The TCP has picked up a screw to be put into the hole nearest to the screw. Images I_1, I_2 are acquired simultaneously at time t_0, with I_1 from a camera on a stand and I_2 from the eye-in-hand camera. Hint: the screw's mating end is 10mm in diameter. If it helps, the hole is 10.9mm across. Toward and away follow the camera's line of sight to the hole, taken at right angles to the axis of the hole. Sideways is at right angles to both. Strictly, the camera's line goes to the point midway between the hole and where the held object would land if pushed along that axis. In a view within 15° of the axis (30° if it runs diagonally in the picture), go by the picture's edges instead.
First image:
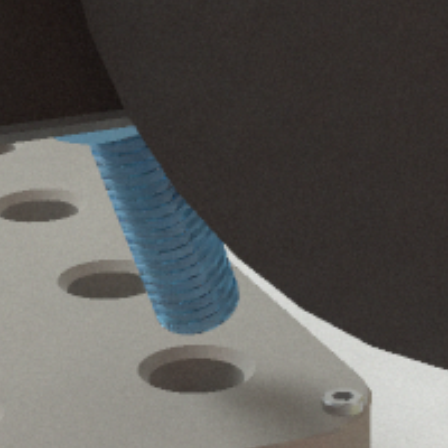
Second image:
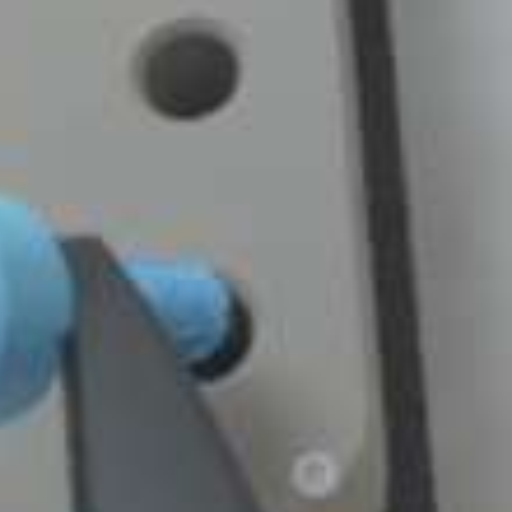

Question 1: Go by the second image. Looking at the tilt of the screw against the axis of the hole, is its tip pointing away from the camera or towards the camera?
Away

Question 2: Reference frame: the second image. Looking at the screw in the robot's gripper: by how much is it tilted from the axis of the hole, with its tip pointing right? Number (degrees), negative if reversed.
26
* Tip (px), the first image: (198, 304)
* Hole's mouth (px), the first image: (196, 368)
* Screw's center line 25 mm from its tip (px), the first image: (138, 141)
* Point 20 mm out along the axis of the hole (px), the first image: (192, 202)
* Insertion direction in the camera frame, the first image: [0.06, 0.90, 0.44]
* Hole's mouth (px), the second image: (199, 329)
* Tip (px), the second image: (185, 311)
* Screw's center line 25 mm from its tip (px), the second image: (37, 311)
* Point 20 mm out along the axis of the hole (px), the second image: (161, 259)
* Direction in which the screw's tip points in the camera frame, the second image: [0.62, 0.02, 0.79]
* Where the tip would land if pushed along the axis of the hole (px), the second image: (200, 338)
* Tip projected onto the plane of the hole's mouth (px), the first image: (199, 371)

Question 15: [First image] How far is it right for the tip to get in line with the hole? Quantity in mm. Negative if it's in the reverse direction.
-0.4

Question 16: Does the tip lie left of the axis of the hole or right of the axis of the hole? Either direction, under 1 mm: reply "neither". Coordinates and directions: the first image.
neither
